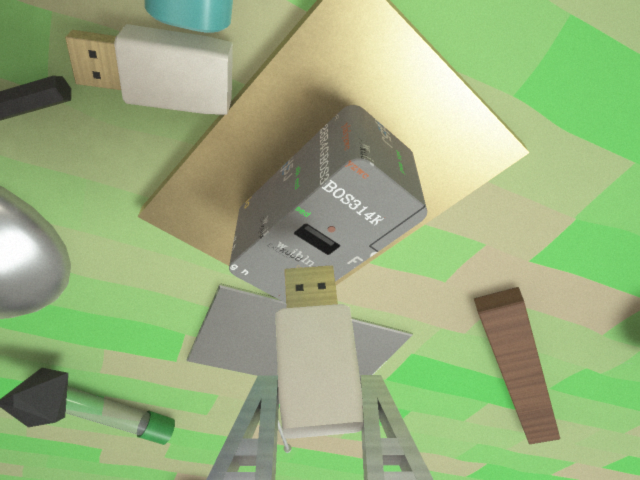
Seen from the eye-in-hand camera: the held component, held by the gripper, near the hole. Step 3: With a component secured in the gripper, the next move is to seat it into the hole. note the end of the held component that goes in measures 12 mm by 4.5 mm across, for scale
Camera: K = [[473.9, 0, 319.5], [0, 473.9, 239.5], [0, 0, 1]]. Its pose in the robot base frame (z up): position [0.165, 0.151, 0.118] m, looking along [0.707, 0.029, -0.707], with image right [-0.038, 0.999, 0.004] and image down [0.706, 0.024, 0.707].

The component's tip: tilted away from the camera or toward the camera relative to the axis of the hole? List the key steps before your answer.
Tip at (308, 271)
30 mm back along its center line: (319, 392)
If it were straight, that would be at (306, 382)
The difference has a component of 12.8 px away from the camera
At about 2.34 px/mm, that's 12.8 / 2.34 = 5.5 mm
Its rear end leans asin(5.5 / 30) = 11° that way, so its tip points toward the camera
Answer: Toward
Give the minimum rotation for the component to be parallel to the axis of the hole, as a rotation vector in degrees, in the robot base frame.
[5, -10, 0]
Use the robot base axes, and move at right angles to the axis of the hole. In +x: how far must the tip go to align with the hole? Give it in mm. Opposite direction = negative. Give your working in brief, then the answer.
Move right ≈ 2.1 mm, along [-0.02, 1.00, 0.00]
Move away from the camera ≈ 0.4 mm, along [1.00, 0.02, 0.00]
x: 2.1 × -0.02 + 0.4 × 1.0 = 0.4 mm
Answer: 0.4
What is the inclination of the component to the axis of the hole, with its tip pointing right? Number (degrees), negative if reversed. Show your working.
Tip at (308, 271)
30 mm back along its center line: (319, 392)
If it were straight, that would be at (306, 382)
The difference has a component of 12.8 px right
At about 4.81 px/mm, that's 12.8 / 4.81 = 2.7 mm
Its rear end leans asin(2.7 / 30) = 5° that way, so its tip points left
Answer: -5
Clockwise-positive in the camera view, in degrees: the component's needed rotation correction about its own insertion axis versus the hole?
42°
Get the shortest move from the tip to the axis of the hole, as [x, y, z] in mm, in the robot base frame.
[0.3, 2.1, 0.0]
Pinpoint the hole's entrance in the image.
(317, 239)
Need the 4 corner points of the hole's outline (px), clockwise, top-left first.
(292, 233), (305, 222), (341, 245), (328, 255)
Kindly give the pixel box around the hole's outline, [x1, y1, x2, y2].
[292, 222, 341, 255]
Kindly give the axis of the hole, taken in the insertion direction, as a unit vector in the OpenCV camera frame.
[0.00, -0.71, 0.71]
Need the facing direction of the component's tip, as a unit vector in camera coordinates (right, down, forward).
[-0.09, -0.82, 0.56]
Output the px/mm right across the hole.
3.8
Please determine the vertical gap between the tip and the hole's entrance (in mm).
11.4 mm
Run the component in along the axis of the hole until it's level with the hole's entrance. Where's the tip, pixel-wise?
(309, 238)
